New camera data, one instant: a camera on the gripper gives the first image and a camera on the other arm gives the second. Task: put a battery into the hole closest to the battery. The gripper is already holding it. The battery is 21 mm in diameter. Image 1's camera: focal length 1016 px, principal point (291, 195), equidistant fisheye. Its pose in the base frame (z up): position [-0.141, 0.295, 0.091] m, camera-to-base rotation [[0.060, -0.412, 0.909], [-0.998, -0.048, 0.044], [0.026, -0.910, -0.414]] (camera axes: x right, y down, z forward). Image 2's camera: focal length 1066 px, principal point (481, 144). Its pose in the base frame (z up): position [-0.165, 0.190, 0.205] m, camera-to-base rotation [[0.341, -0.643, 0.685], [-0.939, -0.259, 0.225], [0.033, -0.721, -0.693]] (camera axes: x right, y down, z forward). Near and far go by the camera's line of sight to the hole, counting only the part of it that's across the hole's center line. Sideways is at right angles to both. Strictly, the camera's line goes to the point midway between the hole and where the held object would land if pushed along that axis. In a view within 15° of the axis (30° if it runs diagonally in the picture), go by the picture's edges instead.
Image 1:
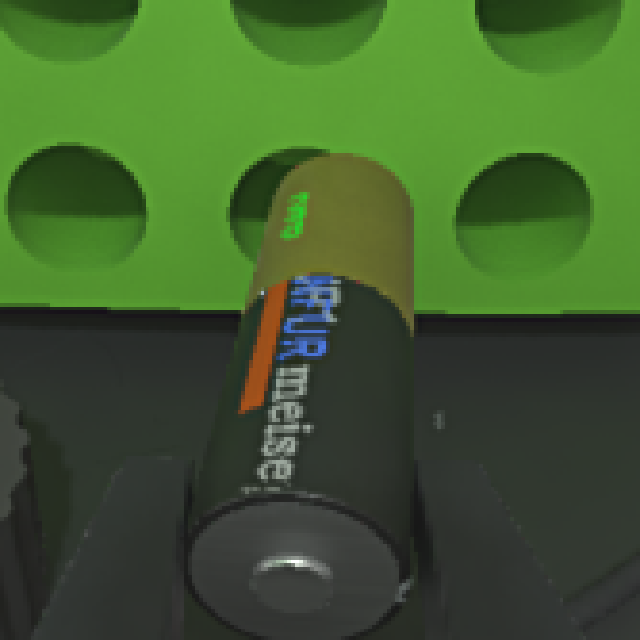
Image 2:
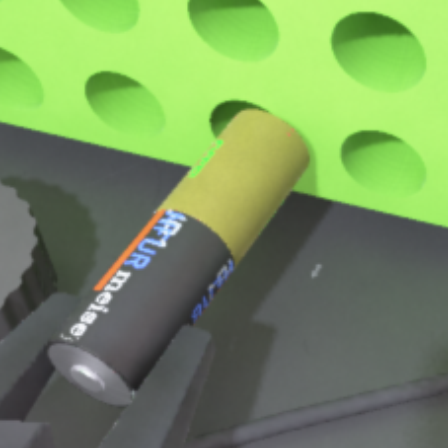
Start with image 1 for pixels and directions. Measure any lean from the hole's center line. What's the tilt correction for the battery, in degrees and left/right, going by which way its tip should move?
6.8° left
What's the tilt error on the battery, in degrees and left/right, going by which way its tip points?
6.8° right
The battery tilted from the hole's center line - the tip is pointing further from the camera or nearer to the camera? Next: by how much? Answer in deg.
1.3° nearer
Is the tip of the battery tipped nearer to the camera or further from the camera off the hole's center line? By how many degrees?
1.3° nearer
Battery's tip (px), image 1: (342, 217)
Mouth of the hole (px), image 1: (301, 215)
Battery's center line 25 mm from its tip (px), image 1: (330, 309)
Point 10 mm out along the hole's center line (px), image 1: (303, 246)
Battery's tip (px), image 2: (271, 142)
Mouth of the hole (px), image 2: (251, 134)
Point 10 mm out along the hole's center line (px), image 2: (233, 162)
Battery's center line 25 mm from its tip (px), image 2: (214, 215)
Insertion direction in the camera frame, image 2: [0.27, -0.66, 0.70]
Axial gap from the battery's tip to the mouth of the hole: 1.3 mm
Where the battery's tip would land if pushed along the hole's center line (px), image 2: (273, 138)
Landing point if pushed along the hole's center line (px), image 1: (342, 213)
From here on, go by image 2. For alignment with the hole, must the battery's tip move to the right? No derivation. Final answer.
No
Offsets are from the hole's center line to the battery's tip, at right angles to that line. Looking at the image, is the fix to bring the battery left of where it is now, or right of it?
The fix is to bring it left.
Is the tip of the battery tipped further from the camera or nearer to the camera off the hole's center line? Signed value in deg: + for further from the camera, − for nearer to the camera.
-5.0
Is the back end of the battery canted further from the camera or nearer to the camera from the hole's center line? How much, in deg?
5.0° further
